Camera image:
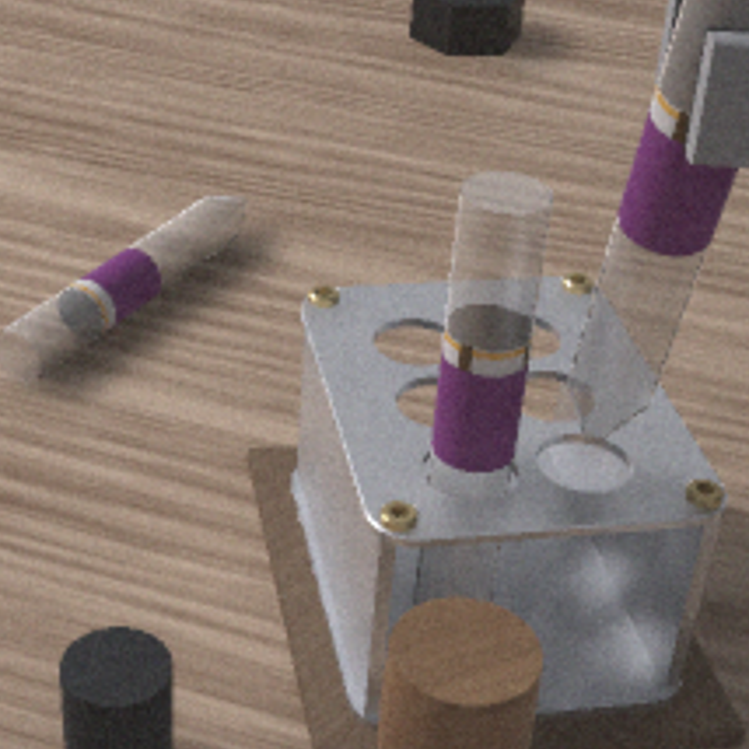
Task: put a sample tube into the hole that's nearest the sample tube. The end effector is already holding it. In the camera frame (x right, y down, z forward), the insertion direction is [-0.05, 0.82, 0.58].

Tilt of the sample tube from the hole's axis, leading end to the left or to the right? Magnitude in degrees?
Left, 5°
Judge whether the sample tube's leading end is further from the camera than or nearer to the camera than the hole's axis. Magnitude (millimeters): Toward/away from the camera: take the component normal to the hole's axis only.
Nearer, 0.5 mm
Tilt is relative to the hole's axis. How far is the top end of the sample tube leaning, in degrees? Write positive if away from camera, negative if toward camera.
-12°
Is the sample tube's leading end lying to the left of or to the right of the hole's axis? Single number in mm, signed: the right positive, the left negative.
0.7
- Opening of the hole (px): (584, 462)
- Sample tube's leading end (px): (593, 436)
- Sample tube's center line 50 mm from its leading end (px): (661, 234)
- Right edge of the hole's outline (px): (632, 471)
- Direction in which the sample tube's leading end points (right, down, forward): [-0.09, 0.67, 0.74]
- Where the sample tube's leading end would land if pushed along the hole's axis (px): (587, 464)
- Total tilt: 13°
